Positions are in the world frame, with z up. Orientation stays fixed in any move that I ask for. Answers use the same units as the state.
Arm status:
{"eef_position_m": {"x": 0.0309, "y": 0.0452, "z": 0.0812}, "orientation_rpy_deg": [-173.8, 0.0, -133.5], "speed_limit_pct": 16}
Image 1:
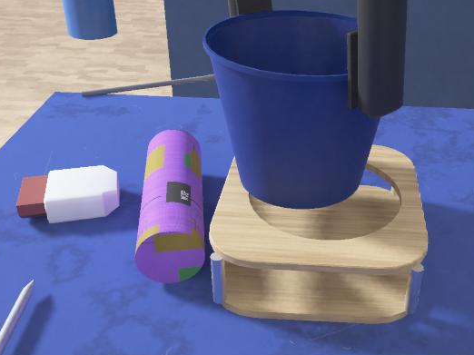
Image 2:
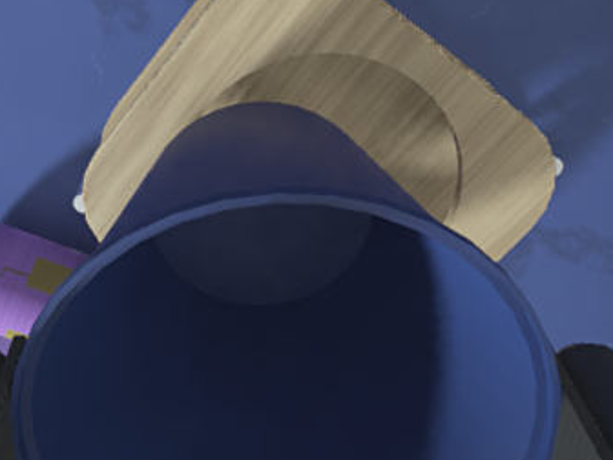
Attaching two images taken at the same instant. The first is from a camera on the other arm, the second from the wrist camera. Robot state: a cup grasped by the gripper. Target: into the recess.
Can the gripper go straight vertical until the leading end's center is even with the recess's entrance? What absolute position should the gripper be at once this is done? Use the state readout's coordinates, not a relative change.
{"x": 0.0309, "y": 0.0452, "z": 0.0783}
